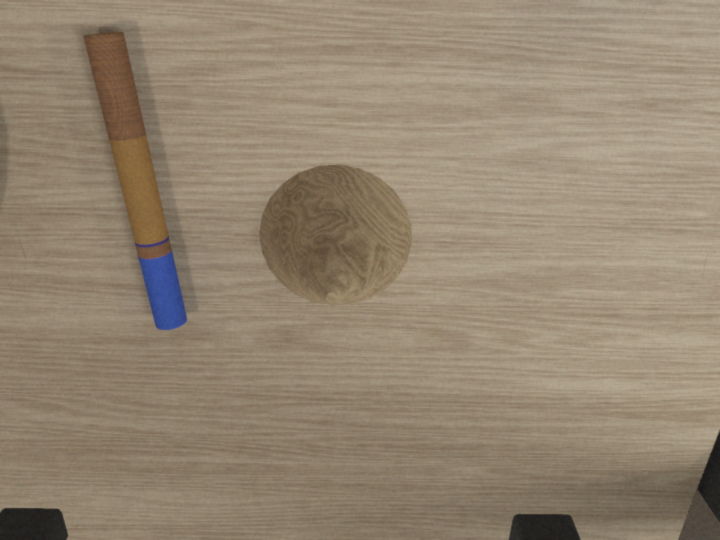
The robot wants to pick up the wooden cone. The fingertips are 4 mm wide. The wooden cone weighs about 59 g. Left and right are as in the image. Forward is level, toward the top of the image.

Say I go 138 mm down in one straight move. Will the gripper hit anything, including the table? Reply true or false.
false
